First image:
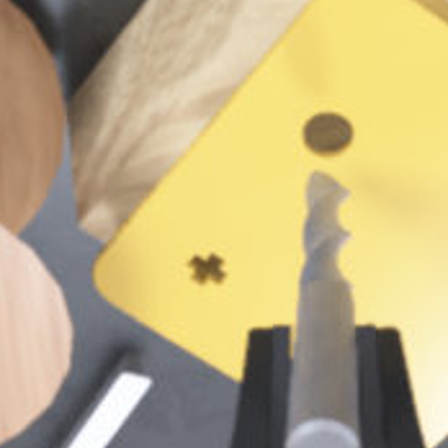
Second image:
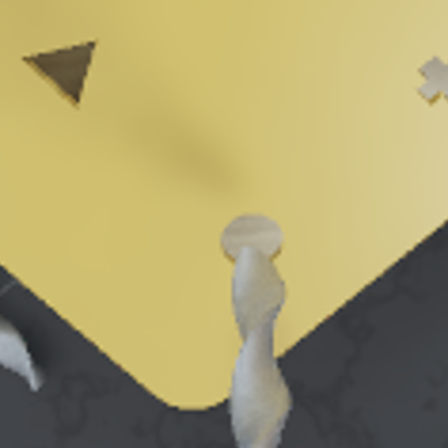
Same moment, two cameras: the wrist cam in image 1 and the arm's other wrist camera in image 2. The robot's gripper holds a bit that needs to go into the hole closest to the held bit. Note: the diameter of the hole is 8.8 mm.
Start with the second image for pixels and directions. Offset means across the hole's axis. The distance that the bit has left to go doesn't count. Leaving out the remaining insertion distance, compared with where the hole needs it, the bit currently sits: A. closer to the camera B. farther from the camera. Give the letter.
A
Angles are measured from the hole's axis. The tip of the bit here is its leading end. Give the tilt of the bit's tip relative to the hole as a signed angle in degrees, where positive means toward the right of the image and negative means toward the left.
+3°
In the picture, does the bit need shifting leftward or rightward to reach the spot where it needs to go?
It needs shifting leftward.
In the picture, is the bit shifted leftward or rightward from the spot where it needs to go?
It's shifted rightward.
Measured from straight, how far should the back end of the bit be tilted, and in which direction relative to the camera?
10°, toward the camera
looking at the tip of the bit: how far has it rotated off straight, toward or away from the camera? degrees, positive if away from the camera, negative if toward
-10°
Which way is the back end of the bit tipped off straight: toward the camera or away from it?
The back end is tipped away from the camera.
